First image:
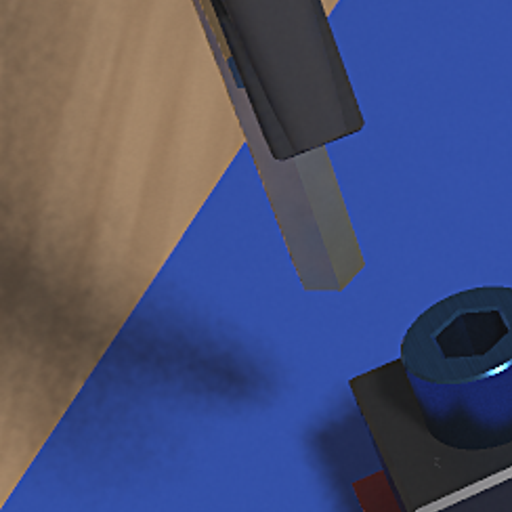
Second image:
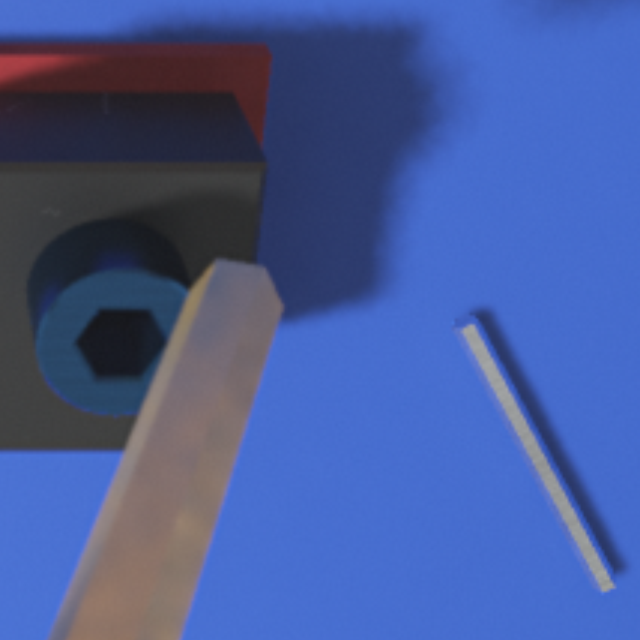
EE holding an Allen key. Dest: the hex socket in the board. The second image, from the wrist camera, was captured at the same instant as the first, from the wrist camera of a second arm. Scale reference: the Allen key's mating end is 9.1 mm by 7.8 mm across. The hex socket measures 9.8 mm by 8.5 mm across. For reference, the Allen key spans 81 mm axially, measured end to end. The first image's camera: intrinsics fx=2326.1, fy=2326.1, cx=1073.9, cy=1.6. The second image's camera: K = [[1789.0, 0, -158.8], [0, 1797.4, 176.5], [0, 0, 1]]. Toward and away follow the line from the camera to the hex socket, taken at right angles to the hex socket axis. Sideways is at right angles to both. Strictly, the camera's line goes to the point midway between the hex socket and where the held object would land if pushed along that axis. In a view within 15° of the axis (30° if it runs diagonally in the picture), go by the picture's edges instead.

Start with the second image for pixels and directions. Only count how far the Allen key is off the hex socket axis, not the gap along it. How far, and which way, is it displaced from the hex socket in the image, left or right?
12.7 mm right
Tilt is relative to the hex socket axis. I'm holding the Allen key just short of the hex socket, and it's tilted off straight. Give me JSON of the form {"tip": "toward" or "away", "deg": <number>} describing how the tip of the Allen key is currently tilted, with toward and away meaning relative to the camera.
{"tip": "away", "deg": 8}
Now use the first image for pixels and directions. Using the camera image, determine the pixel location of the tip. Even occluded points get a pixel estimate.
x=329, y=266
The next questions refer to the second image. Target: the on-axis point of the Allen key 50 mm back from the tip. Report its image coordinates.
x=126, y=605
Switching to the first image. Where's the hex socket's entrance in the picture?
x=471, y=331
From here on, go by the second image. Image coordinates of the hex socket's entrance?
x=121, y=345
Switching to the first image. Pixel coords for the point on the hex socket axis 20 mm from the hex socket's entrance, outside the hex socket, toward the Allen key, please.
x=429, y=211
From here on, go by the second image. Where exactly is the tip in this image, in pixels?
x=237, y=295
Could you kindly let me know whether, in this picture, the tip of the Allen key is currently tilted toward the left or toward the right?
The tip is tilted toward the right.
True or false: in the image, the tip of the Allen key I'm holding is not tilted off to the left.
True
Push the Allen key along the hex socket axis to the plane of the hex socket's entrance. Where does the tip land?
x=215, y=239
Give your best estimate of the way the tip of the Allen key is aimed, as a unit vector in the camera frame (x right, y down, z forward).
[0.35, -0.41, 0.84]
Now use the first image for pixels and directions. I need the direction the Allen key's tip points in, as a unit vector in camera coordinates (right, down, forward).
[-0.06, 0.61, 0.79]
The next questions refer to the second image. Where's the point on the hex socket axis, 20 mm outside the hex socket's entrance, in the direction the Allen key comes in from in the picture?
x=150, y=452
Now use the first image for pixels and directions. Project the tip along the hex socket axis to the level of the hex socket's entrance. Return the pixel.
x=356, y=334
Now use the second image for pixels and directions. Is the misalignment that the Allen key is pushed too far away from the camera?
No
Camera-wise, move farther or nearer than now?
Farther
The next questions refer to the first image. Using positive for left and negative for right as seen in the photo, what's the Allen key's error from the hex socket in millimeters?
+13.4 mm
